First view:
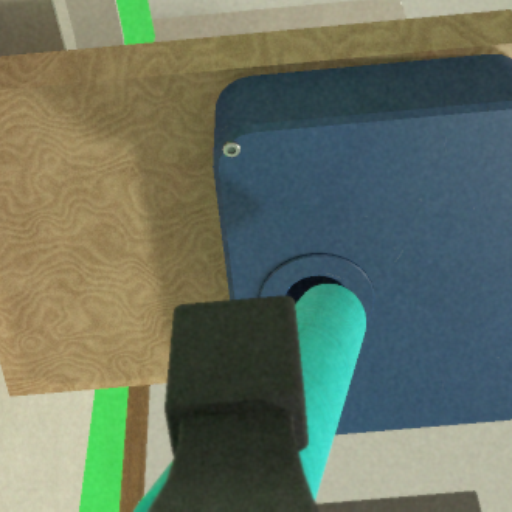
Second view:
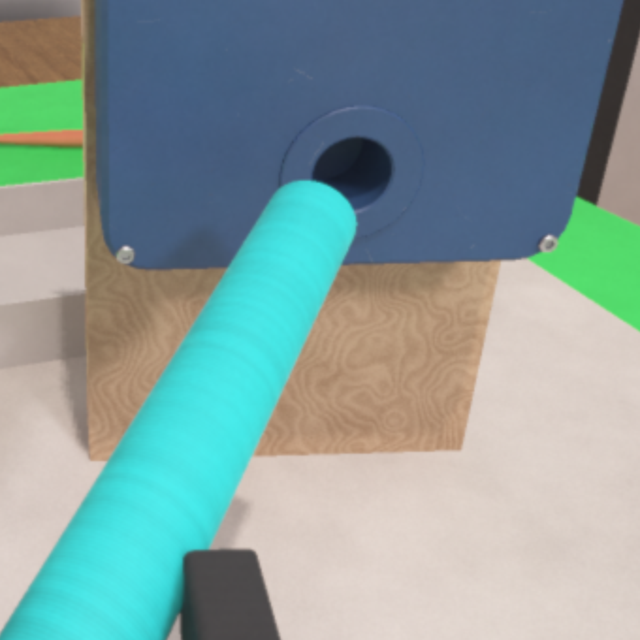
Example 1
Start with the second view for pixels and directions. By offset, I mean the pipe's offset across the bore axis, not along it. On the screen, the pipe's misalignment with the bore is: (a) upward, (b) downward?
(a) upward

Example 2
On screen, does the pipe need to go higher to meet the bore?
No

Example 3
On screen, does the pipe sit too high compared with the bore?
Yes

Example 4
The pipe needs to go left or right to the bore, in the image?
Right

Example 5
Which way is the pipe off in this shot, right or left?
It's off to the left.

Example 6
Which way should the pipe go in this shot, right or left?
It should go right.

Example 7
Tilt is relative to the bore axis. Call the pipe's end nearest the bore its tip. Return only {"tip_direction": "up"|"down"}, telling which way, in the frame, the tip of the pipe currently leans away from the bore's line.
{"tip_direction": "up"}

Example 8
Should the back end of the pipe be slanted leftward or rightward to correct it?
It should be slanted rightward.

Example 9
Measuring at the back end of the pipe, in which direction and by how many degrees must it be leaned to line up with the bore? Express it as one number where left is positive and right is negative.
-30°

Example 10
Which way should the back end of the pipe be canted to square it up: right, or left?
It should be canted right.
